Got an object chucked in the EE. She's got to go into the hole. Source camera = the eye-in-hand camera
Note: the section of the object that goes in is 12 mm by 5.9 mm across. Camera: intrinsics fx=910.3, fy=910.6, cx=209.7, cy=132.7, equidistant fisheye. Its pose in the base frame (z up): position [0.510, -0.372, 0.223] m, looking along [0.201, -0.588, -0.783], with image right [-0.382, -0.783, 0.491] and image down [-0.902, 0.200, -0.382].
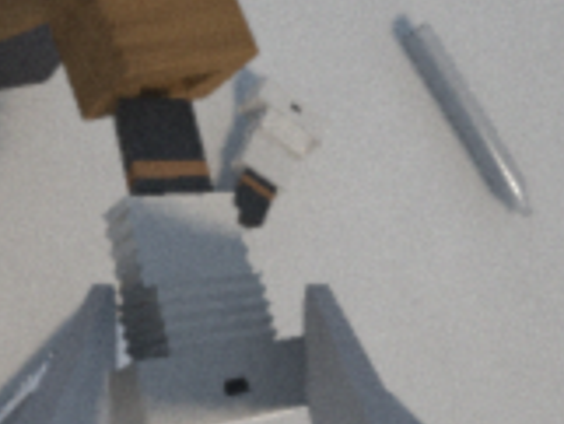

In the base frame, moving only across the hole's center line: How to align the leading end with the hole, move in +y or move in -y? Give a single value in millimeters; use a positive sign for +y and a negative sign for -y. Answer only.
-4.6
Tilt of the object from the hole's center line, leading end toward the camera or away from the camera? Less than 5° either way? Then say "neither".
Away
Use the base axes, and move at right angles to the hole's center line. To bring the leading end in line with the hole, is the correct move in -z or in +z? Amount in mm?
1.1 mm +z
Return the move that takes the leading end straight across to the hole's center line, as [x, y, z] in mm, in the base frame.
[-0.1, -4.6, 1.1]
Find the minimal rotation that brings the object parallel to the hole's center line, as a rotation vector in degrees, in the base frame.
[0, -2, 10]
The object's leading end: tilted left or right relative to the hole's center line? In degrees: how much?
7.4° right
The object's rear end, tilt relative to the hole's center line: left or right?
Left
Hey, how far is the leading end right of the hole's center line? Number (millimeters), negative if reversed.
-4.4
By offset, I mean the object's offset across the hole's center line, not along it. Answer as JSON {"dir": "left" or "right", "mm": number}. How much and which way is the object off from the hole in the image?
{"dir": "left", "mm": 4.4}
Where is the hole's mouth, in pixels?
x=171, y=87
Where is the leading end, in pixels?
x=147, y=106
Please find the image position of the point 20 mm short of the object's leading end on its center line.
x=176, y=236
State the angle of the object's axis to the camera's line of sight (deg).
67.3
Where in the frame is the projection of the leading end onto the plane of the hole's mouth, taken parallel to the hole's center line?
x=142, y=95
